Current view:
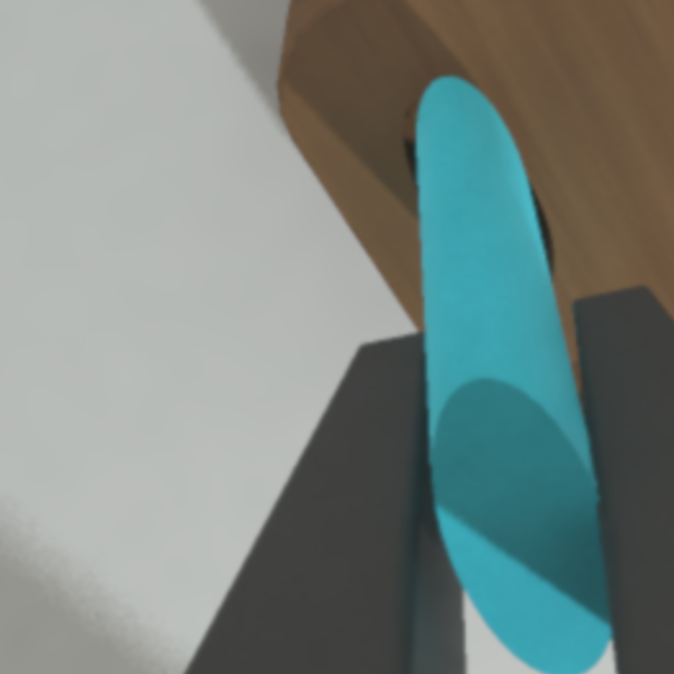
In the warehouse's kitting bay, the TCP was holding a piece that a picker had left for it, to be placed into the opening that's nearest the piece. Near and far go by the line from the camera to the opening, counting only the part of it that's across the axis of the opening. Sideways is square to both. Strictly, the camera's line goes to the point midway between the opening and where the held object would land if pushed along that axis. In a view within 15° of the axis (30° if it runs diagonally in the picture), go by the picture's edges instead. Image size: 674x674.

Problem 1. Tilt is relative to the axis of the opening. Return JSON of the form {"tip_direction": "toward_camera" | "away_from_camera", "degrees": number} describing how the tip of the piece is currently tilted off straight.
{"tip_direction": "toward_camera", "degrees": 5}
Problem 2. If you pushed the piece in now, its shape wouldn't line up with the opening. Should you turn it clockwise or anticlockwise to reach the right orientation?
Turn it anticlockwise.
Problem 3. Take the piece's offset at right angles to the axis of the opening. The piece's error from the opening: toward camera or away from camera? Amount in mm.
Toward camera, 1.8 mm.
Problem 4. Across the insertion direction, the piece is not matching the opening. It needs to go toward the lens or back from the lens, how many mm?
Back from the lens, 1.8 mm.
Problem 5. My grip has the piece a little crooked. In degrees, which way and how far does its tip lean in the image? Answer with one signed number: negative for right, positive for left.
-5°
